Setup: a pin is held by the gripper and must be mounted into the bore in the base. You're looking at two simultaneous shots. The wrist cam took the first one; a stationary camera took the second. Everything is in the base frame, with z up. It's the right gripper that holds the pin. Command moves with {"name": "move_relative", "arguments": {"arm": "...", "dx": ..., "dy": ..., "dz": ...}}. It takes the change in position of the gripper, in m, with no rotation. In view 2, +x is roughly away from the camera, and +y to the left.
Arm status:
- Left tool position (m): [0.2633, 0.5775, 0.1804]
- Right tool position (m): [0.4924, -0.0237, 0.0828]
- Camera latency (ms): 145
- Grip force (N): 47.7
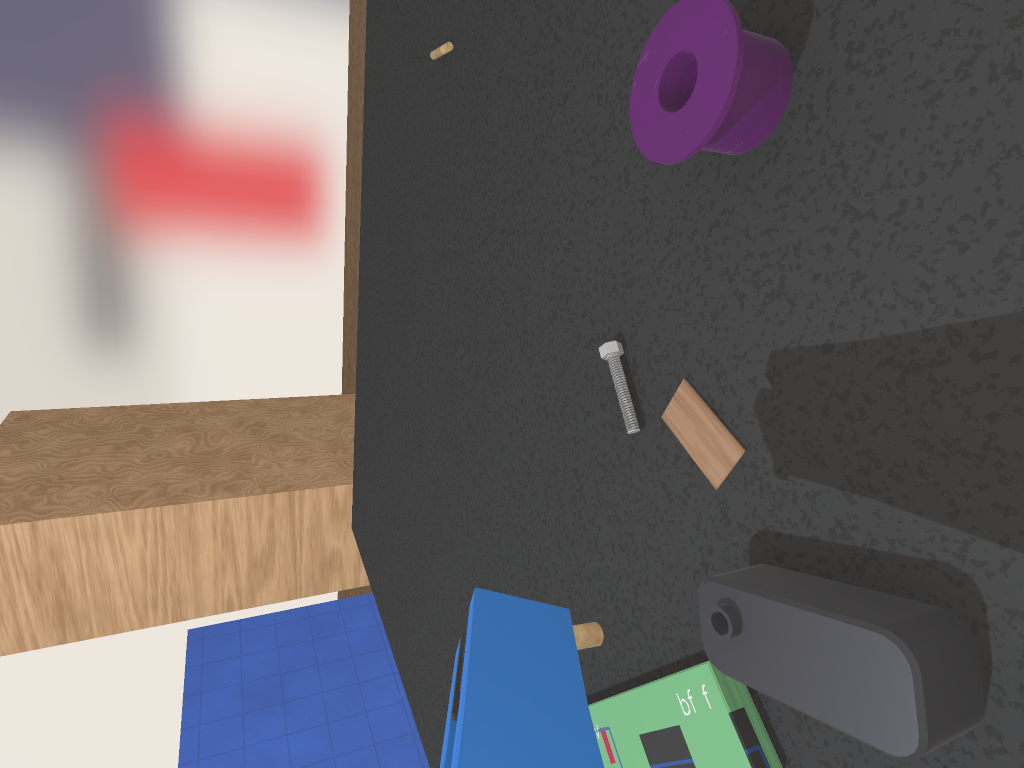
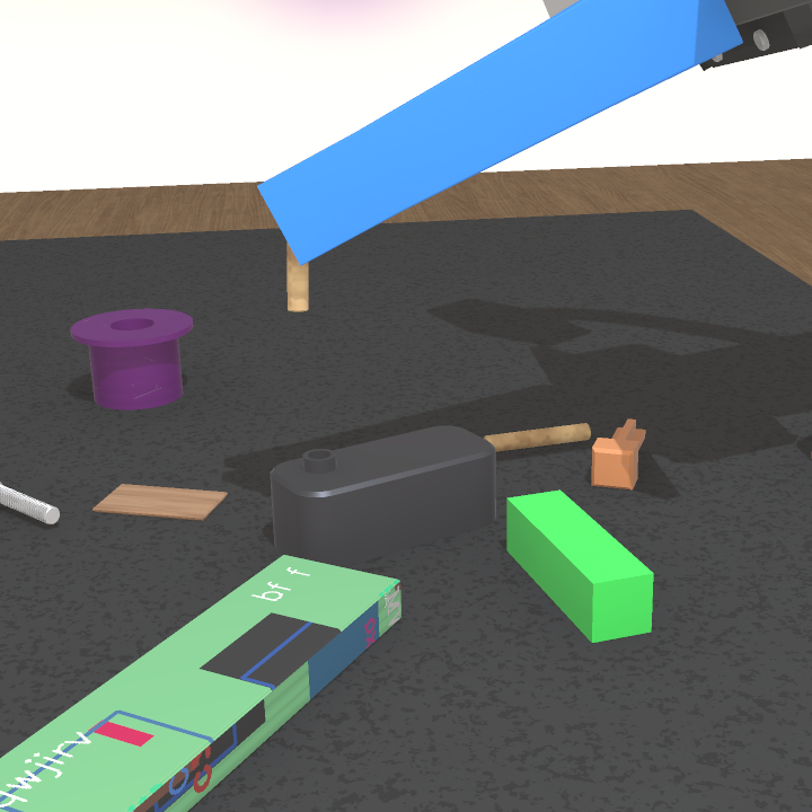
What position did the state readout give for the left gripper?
[0.2633, 0.5775, 0.1804]

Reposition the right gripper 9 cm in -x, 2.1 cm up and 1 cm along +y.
{"name": "move_relative", "arguments": {"arm": "right", "dx": -0.0900, "dy": 0.0100, "dz": 0.0210}}
